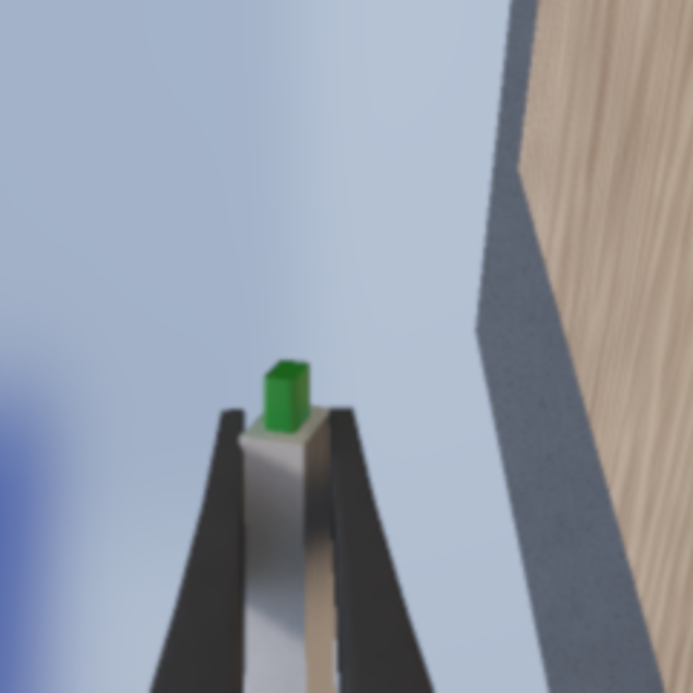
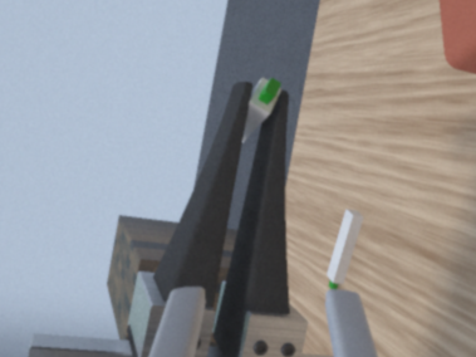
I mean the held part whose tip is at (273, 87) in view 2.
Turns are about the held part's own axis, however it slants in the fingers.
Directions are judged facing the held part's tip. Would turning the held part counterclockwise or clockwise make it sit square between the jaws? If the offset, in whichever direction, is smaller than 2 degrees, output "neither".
Counterclockwise

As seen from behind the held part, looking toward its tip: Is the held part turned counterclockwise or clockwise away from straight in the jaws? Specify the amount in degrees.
20.6 degrees counterclockwise

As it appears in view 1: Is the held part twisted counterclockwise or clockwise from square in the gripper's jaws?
Clockwise

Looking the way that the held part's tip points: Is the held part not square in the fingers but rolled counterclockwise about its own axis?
Yes

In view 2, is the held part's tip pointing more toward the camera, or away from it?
Toward
